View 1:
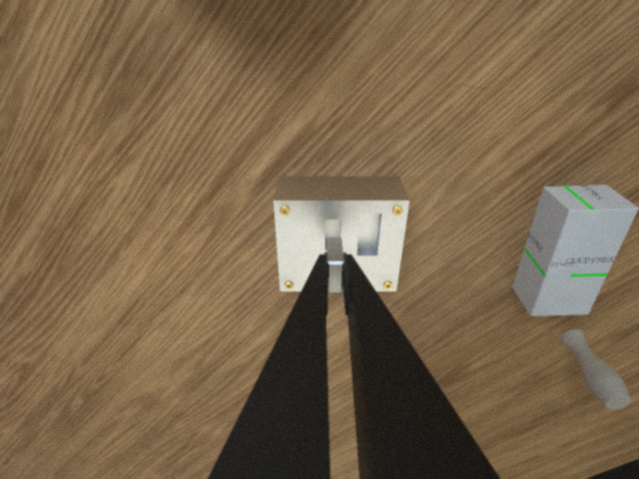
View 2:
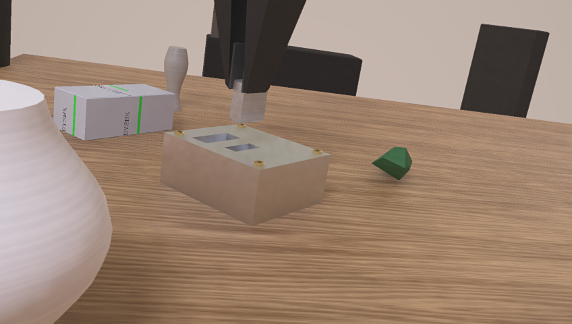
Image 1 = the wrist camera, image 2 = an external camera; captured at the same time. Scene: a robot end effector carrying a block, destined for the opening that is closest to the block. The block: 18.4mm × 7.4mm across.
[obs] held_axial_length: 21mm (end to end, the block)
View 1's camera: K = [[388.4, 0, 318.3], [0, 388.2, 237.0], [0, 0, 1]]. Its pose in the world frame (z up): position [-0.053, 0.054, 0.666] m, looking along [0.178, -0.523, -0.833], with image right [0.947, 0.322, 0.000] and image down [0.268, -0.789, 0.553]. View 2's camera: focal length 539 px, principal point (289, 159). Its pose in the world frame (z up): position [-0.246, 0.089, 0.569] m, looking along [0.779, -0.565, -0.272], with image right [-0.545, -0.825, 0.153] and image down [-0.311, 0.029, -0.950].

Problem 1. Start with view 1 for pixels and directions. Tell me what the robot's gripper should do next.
It's lined up and straight, so slide it straight in.

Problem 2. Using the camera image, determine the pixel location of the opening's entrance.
(332, 235)

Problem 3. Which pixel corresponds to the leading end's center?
(333, 251)

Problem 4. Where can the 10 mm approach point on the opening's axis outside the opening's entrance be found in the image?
(333, 246)

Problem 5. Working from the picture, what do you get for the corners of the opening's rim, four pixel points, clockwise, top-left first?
(325, 219), (341, 219), (340, 250), (325, 250)

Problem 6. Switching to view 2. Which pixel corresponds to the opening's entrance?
(242, 147)

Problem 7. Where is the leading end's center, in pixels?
(246, 120)

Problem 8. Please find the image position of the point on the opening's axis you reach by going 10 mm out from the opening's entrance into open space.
(245, 129)

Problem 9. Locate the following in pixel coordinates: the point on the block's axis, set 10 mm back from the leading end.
(249, 101)

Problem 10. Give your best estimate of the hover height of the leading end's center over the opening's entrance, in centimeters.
1.45

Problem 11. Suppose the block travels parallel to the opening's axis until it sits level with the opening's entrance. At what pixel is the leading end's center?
(243, 147)

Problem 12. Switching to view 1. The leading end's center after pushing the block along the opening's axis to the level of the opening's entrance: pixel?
(332, 235)
